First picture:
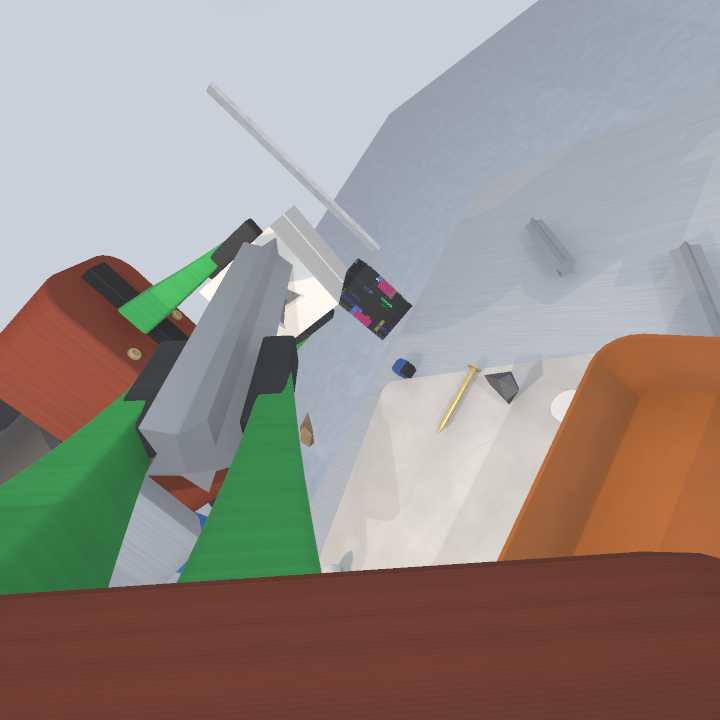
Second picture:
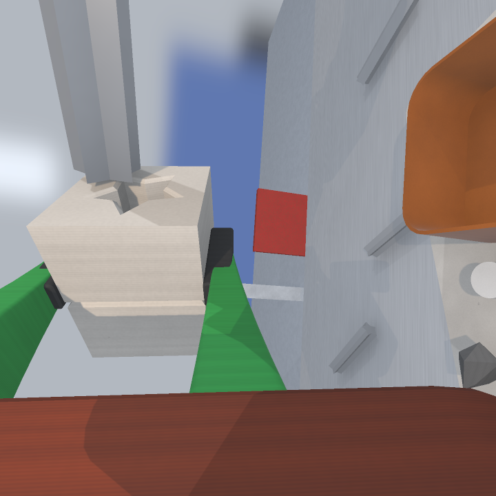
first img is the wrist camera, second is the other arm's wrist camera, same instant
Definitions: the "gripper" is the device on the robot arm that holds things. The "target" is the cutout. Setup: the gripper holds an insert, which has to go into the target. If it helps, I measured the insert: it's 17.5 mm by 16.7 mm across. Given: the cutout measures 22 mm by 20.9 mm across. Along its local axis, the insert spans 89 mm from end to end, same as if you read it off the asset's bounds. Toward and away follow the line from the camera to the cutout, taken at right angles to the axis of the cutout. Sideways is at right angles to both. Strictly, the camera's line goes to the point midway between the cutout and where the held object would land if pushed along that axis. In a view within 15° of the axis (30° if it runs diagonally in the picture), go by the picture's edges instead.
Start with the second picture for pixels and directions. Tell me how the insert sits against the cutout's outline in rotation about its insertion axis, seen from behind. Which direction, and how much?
Clockwise, 14.2 degrees
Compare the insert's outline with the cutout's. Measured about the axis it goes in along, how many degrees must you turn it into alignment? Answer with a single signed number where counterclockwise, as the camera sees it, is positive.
+14.2 degrees
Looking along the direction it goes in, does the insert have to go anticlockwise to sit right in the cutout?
Yes
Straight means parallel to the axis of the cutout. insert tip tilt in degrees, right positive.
-6.9
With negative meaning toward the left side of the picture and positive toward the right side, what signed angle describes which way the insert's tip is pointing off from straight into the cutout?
-6.9°
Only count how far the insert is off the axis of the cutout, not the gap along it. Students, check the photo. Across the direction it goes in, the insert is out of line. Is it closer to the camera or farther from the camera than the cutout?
Farther
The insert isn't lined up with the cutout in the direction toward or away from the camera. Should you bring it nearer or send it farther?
Nearer
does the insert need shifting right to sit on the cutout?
yes
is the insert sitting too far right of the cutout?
no
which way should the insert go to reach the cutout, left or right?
right
